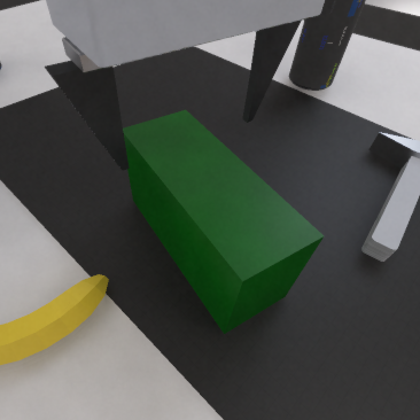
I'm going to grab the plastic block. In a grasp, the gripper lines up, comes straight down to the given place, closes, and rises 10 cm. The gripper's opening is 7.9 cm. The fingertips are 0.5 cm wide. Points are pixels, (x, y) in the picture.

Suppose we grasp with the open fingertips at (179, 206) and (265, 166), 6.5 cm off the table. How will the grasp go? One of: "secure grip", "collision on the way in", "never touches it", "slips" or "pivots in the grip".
collision on the way in
